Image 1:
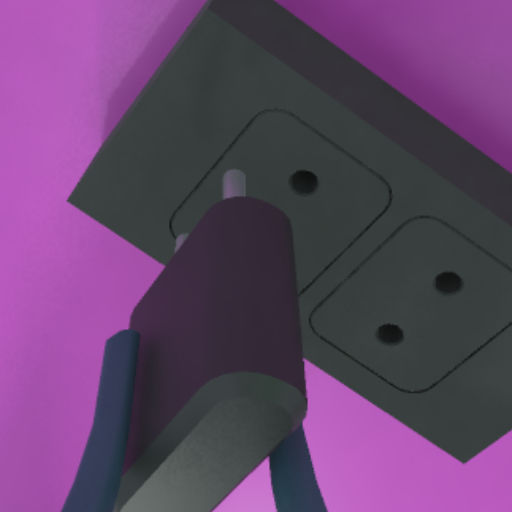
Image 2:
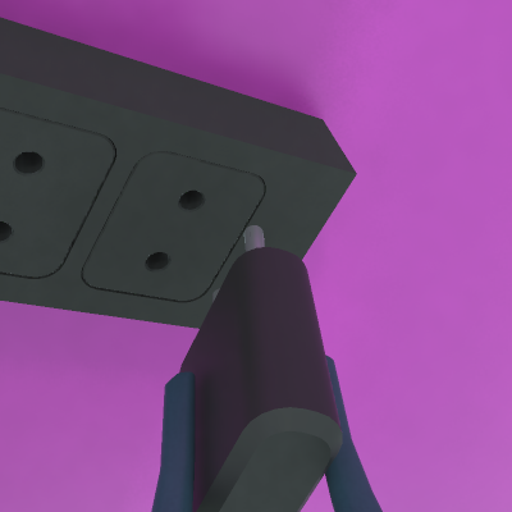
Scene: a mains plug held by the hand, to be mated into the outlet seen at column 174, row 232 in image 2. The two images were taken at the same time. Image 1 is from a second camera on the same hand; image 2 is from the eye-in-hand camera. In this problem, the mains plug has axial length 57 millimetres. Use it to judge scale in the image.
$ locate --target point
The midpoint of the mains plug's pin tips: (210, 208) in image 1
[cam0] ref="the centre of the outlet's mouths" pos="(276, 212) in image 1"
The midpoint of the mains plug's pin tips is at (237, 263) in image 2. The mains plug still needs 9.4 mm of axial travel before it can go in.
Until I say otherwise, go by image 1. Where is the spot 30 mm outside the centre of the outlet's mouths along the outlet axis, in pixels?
(255, 306)
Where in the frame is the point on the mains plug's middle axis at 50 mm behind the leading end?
(203, 428)
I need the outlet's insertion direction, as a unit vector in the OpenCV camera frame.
[0.17, -0.46, 0.87]
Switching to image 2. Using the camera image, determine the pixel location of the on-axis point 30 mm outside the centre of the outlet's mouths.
(198, 336)
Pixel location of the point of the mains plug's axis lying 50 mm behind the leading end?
(253, 469)
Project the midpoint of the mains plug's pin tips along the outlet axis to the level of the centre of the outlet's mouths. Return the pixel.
(227, 235)
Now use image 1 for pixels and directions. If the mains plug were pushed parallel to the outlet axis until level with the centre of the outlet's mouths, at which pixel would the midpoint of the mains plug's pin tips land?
(218, 184)
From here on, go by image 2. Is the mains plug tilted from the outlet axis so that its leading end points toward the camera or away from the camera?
away
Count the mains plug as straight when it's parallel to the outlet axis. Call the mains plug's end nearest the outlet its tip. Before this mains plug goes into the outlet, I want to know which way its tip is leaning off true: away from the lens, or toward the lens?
Away from the lens
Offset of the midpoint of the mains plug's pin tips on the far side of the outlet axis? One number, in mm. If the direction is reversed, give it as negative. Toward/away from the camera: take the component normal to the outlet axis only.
6
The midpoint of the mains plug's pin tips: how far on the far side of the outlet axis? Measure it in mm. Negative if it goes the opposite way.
6
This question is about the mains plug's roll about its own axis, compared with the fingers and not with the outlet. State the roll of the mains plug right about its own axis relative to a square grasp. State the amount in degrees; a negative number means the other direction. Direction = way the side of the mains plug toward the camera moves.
30
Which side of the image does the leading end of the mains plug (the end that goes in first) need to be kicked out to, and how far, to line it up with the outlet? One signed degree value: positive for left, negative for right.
10°
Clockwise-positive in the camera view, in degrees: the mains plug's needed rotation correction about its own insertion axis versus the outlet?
4°
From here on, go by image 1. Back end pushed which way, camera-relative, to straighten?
Toward the camera.
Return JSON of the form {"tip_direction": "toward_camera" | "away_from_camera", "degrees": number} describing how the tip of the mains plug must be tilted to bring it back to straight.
{"tip_direction": "away_from_camera", "degrees": 4}
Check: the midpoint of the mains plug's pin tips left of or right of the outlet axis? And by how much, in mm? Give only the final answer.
left, 13 mm
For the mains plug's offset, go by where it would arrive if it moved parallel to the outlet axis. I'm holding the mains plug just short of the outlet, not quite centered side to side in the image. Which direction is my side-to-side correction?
Rightward.
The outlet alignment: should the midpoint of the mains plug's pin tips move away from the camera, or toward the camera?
away
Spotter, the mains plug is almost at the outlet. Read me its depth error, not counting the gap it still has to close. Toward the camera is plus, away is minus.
+3 mm
